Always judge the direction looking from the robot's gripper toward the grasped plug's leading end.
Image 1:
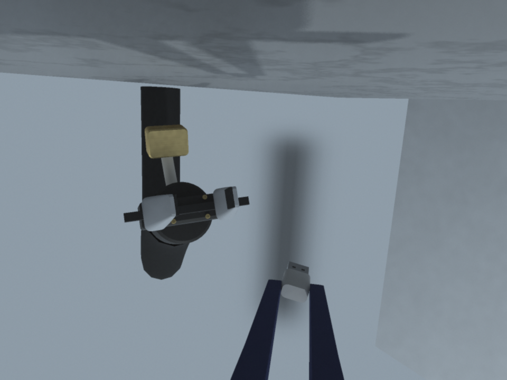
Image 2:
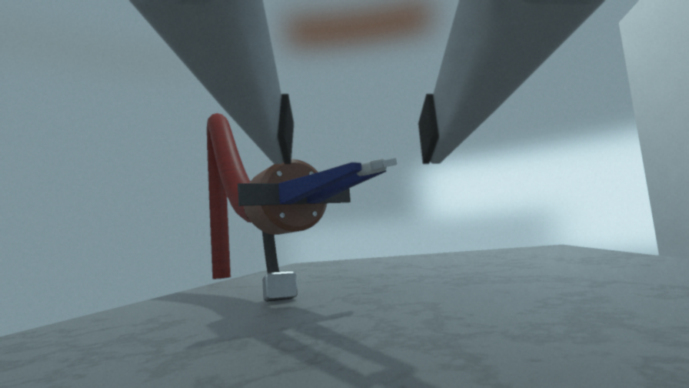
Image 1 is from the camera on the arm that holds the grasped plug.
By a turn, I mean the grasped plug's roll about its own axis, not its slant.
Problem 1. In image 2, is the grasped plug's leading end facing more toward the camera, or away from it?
toward

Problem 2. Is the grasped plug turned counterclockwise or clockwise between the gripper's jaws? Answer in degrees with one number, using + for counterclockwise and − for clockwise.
-11
